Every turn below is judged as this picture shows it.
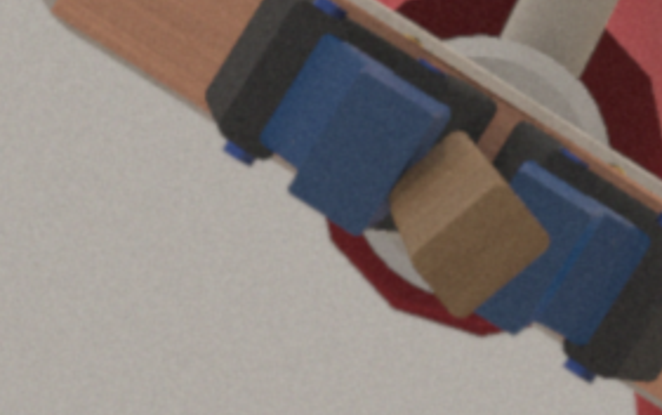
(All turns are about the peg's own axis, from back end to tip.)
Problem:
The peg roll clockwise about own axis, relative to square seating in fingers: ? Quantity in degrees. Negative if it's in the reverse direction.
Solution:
+18
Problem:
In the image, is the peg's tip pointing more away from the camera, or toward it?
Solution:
toward
